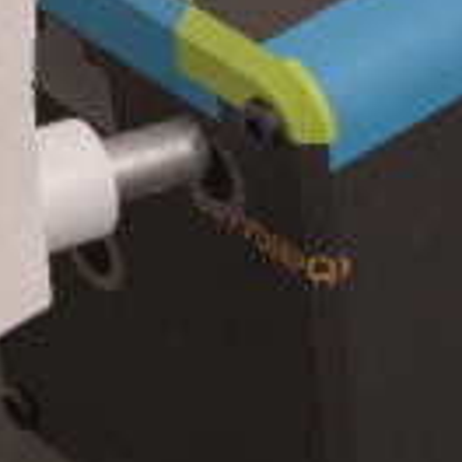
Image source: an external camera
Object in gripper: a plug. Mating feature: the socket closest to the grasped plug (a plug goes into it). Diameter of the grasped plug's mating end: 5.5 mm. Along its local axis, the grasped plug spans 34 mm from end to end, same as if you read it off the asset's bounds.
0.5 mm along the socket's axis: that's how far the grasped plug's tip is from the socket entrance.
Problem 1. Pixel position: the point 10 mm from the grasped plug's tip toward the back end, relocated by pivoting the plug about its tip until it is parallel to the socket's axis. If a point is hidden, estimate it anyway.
(108, 196)

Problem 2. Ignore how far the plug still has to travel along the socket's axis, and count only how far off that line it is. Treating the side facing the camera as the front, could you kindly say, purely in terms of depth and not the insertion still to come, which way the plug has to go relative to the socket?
Toward the back

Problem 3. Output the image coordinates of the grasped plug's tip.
(199, 144)

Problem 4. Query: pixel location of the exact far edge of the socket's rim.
(195, 178)

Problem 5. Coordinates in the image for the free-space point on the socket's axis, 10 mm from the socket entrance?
(119, 221)

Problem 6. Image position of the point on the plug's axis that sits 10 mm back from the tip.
(97, 174)

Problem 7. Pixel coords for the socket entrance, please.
(210, 169)

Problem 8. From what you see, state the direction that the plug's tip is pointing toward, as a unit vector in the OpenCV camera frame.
[0.87, -0.24, 0.42]

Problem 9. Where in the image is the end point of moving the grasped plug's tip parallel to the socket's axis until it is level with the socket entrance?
(204, 142)

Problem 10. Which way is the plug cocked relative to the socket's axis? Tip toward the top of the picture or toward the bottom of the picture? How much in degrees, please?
down, 12 degrees

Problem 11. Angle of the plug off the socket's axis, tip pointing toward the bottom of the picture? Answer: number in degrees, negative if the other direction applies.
12

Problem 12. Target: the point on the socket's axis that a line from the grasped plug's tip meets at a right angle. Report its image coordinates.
(205, 172)

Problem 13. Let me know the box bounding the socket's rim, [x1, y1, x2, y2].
[187, 137, 234, 202]

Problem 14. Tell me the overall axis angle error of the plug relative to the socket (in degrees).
12 degrees
